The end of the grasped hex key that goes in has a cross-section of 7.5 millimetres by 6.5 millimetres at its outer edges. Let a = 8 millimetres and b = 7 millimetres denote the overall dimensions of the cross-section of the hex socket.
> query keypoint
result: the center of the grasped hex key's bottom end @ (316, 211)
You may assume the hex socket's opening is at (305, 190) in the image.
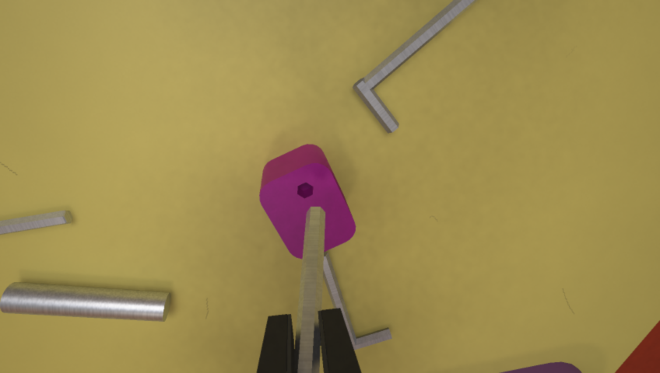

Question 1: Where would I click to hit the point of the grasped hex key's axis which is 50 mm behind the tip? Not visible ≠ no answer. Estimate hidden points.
(308, 336)

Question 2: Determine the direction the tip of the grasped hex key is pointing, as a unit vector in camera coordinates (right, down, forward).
[0.02, -0.68, 0.73]

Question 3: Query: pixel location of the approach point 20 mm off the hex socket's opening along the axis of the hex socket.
(308, 210)

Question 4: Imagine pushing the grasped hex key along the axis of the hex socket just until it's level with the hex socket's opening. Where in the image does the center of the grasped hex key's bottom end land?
(312, 191)

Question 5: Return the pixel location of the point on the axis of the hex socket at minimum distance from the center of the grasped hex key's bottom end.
(308, 210)

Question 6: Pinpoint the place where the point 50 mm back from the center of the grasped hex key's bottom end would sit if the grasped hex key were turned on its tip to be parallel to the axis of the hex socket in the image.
(332, 295)

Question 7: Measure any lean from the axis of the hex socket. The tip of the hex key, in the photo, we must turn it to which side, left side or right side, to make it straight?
left

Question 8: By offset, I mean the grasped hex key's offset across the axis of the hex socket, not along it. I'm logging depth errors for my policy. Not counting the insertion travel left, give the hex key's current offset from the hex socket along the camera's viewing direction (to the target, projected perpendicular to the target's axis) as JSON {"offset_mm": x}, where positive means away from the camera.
{"offset_mm": 1.1}

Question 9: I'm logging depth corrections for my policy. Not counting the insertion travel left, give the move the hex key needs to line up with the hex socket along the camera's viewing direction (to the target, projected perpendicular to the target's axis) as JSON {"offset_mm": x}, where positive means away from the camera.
{"offset_mm": -1.1}

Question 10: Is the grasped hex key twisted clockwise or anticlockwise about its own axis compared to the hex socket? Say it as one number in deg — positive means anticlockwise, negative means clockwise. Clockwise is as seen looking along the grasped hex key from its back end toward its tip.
-21

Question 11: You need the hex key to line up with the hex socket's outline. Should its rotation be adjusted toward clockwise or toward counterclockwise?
It should be adjusted toward counterclockwise.

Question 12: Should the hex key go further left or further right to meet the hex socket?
left

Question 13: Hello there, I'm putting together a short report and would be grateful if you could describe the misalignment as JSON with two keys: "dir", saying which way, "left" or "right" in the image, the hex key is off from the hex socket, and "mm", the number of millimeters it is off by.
{"dir": "right", "mm": 2.9}

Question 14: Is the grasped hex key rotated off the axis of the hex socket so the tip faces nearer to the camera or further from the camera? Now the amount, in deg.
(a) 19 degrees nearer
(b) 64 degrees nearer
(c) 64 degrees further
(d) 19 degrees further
a

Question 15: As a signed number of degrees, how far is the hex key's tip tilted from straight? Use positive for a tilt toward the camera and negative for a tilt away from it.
+19°
